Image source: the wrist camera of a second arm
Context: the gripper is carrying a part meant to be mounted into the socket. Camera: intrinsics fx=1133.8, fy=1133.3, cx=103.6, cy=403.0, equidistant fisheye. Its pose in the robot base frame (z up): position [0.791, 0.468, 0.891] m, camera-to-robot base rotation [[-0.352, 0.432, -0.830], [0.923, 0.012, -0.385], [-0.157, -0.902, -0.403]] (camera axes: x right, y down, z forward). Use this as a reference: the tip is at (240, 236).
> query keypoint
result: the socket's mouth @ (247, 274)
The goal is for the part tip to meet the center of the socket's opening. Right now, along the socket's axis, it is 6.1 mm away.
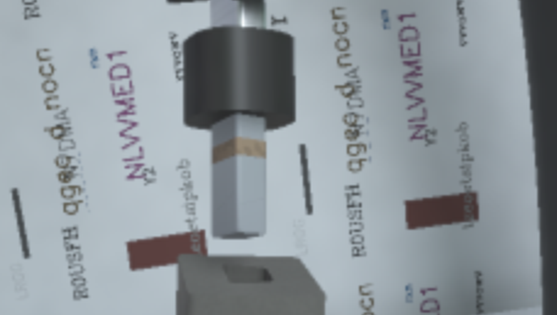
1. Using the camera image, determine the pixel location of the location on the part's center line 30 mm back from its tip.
(238, 49)

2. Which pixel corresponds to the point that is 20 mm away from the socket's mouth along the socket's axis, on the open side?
(253, 147)

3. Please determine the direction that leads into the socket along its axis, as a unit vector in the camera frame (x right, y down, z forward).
[-0.01, 0.94, 0.35]

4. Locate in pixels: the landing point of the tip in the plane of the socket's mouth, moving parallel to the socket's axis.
(238, 273)

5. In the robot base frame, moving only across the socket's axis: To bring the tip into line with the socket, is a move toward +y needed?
yes

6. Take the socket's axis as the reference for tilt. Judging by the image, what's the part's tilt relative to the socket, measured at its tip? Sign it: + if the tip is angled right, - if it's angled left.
3°

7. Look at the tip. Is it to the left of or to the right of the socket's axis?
left

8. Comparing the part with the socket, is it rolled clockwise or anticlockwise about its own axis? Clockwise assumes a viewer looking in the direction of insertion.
anticlockwise

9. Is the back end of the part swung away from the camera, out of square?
Yes

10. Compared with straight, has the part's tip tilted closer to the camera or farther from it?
Closer to the camera.

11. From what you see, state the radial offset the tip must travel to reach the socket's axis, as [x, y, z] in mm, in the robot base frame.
[-0.4, 1.4, -0.2]

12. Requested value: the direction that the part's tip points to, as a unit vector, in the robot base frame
[0.39, -0.01, -0.92]

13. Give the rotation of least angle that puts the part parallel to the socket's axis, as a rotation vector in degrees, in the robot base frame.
[-7, 16, -3]

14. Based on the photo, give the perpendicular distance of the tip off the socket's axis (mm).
1.5 mm
